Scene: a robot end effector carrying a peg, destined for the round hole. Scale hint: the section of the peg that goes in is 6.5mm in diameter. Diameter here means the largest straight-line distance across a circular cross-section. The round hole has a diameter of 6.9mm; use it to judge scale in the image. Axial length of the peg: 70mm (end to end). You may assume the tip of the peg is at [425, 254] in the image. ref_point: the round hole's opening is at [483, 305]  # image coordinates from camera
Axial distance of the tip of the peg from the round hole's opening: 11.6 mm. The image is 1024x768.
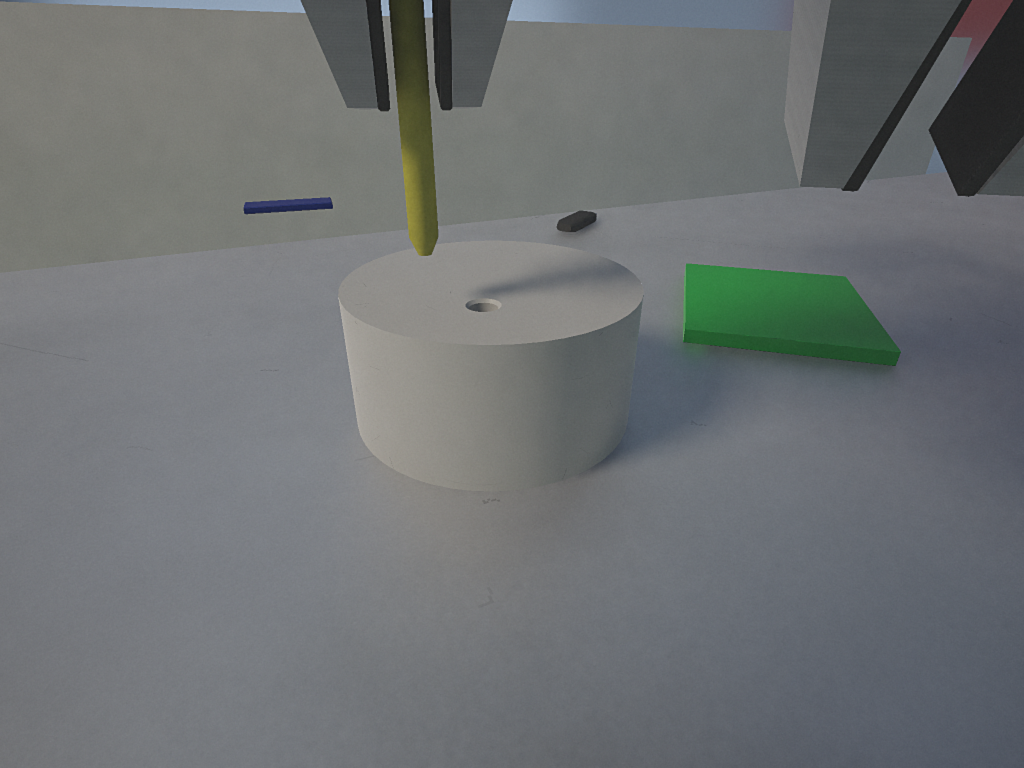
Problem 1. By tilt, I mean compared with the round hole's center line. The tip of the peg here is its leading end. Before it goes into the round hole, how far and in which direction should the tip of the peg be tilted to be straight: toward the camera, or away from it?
3° away from the camera
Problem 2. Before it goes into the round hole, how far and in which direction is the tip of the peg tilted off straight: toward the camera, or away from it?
3° toward the camera
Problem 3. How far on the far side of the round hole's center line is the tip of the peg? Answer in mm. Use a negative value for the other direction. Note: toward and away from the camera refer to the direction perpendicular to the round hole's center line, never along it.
2
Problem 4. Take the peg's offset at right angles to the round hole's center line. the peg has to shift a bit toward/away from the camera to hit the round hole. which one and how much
toward, 2 mm
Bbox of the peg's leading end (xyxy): [418, 252, 431, 256]
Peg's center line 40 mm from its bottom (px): [409, 46]
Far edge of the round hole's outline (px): [482, 299]
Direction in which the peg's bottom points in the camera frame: [0.01, 0.90, 0.44]
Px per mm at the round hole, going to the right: 4.3
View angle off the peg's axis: 77°
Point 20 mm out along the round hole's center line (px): [481, 217]
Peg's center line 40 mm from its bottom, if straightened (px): [410, 45]
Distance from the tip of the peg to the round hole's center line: 13 mm
